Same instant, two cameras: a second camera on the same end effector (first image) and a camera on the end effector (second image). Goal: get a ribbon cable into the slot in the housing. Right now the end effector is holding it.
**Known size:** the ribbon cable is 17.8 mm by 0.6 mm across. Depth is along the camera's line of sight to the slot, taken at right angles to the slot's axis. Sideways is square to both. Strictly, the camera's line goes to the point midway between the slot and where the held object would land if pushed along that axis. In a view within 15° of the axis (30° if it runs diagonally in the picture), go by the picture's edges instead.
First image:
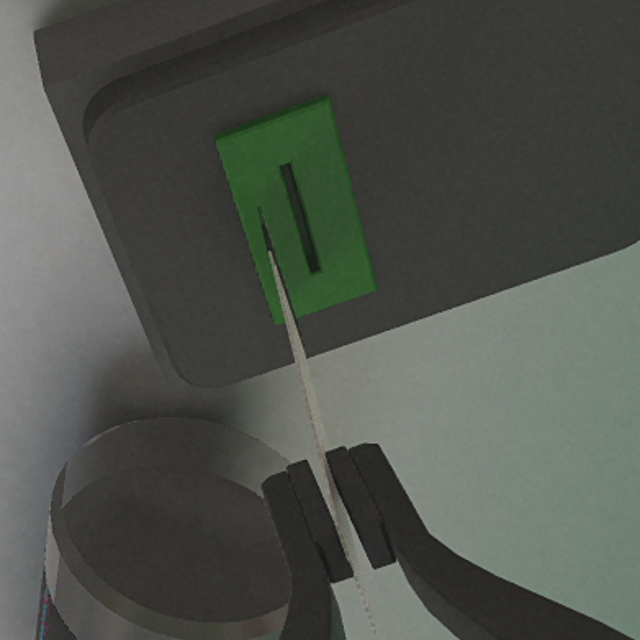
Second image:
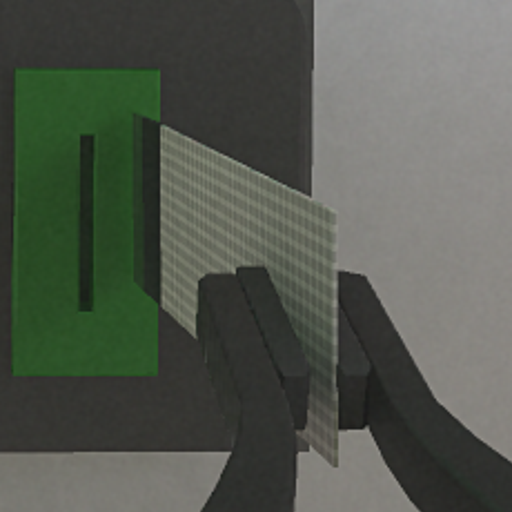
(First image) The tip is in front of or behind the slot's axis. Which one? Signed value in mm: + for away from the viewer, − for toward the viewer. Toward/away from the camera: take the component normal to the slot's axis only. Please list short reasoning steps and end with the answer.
The first image: tip at (275, 257), slot at (301, 220)
The second image: tip at (135, 196), slot at (86, 224)
Let g be the gap along the axis, d the offset away from the first image's camera, and s the offset to the right in the first image
s ≈ -5.3 mm
In the first image it looks 2.7 mm out along the axis: 0.6 g + 0.8 d + 0.02 s = 2.7
In the second image it looks -0.2 mm out along the axis: 0.24 g - 0.92 d - 0.32 s = -0.2
Solving: g = 1.4 mm, d = 2.4 mm
Answer: +2.4
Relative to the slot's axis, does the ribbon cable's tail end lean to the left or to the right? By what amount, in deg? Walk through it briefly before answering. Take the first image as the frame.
Tip at (275, 257)
50 mm back along its center line: (351, 561)
If it were straight, that would be at (411, 542)
The difference has a component of 61.6 px to the left
At about 10.31 px/mm, that's 61.6 / 10.31 = 6.0 mm
Its tail end leans asin(6.0 / 50) = 7° that way, so its tip points to the right
Answer: 7° left
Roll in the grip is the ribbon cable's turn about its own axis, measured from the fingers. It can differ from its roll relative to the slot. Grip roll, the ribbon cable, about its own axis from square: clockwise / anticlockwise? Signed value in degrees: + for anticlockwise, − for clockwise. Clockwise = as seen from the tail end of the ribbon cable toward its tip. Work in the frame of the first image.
0
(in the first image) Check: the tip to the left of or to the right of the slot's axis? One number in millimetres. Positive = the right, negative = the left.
-5.3
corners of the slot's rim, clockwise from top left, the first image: (280, 167), (290, 163), (321, 271), (311, 274)
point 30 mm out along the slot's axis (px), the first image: (377, 361)
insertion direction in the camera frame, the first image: [-0.12, -0.53, 0.84]
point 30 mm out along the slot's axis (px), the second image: (125, 299)
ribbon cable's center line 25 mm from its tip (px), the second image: (210, 250)
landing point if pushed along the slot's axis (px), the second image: (133, 194)
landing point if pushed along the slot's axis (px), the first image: (272, 251)
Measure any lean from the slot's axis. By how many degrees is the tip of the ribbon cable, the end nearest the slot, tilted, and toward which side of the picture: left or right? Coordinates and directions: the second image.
7° to the left
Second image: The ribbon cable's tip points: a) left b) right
a
